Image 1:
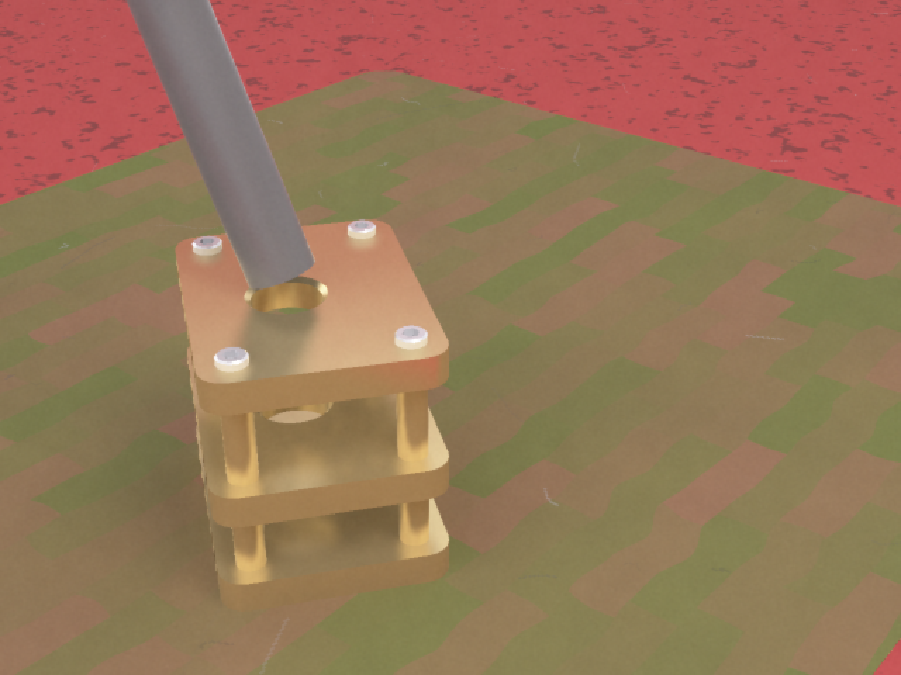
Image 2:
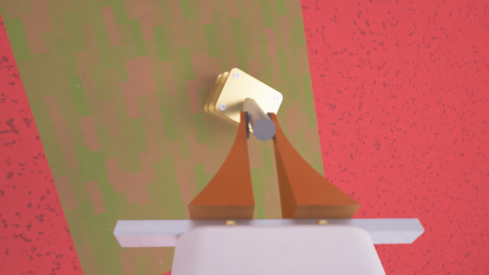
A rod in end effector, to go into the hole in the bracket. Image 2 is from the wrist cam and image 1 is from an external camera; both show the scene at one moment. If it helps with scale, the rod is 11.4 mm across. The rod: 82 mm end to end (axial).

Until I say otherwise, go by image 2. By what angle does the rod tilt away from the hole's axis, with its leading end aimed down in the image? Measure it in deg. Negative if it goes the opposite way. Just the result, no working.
-9
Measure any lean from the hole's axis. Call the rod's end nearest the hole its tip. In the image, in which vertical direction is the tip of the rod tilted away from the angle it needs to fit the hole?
Up
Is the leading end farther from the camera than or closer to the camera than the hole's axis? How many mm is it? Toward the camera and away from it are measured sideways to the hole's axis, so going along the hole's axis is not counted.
closer, 1.0 mm
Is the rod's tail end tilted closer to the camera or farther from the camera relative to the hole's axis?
closer
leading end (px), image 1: (282, 273)
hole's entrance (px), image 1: (286, 294)
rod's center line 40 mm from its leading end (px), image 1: (182, 35)
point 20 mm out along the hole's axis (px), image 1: (278, 179)
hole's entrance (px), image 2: (249, 105)
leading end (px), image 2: (249, 105)
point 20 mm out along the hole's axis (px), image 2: (260, 104)
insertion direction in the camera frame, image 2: [-0.37, -0.08, 0.93]
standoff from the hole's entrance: 3.4 mm
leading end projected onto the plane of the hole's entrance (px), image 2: (248, 105)
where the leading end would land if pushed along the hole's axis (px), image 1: (283, 292)
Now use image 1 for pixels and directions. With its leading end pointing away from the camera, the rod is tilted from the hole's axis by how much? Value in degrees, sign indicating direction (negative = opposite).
-11
